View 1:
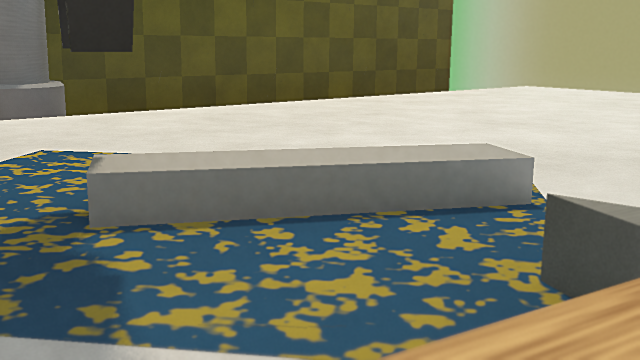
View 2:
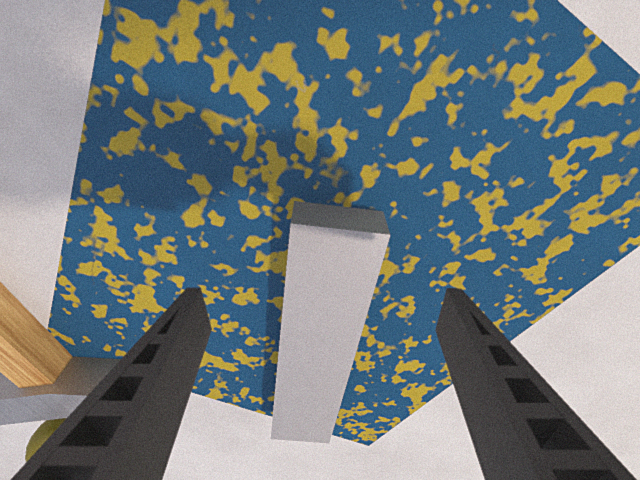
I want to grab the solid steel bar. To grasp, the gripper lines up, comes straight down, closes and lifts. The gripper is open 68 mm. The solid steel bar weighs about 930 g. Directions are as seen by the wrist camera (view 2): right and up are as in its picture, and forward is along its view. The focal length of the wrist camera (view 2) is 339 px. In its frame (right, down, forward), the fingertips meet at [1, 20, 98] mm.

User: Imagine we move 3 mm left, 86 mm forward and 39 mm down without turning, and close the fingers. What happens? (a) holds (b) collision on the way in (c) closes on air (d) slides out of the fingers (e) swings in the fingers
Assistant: a

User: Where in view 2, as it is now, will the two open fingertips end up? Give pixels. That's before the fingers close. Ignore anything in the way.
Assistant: [253, 348] and [378, 348]

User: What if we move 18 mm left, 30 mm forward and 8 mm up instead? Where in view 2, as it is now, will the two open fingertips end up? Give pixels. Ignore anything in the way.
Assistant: [184, 273] and [364, 273]

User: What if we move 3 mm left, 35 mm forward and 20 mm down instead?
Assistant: [229, 342] and [402, 342]

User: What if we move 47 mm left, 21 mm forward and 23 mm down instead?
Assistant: [93, 363] and [286, 364]
